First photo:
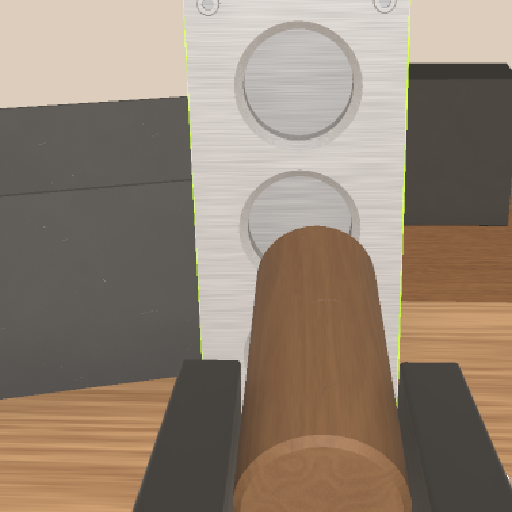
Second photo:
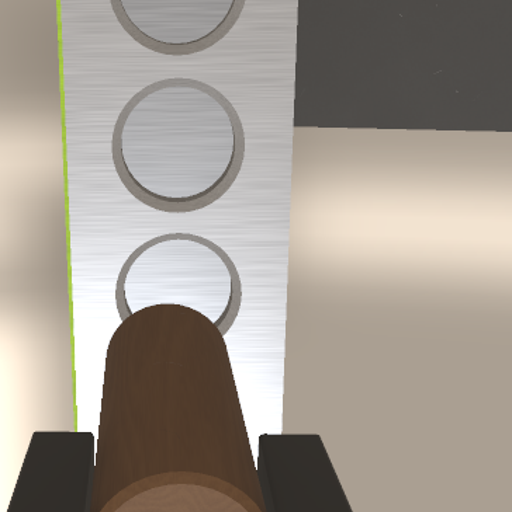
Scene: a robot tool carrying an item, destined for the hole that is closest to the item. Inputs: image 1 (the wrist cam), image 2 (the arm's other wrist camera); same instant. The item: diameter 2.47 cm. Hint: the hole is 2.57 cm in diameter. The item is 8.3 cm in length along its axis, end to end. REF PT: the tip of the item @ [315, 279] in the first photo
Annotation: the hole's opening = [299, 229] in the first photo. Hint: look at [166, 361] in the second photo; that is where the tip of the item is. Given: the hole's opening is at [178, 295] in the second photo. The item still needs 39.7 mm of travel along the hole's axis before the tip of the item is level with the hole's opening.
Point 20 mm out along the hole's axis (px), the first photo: [299, 257]
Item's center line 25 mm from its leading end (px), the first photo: [317, 331]
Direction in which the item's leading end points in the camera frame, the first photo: [0.02, -0.43, 0.90]
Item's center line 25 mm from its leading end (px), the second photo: [169, 404]
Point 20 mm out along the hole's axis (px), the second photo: [180, 321]
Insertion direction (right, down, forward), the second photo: [0.01, -0.38, 0.93]
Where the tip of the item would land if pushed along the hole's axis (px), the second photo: [164, 303]
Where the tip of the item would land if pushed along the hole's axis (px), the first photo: [313, 221]
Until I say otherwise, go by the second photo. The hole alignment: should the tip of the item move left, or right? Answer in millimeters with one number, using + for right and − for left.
+3.5
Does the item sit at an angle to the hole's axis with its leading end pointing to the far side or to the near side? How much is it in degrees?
1.7 degrees to the far side
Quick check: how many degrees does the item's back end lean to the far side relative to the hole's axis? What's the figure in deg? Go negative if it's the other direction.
-1.7
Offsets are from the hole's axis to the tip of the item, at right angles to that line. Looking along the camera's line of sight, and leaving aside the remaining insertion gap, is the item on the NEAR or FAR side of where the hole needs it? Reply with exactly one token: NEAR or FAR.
FAR
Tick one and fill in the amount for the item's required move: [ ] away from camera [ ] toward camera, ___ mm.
Toward camera, 1.9 mm
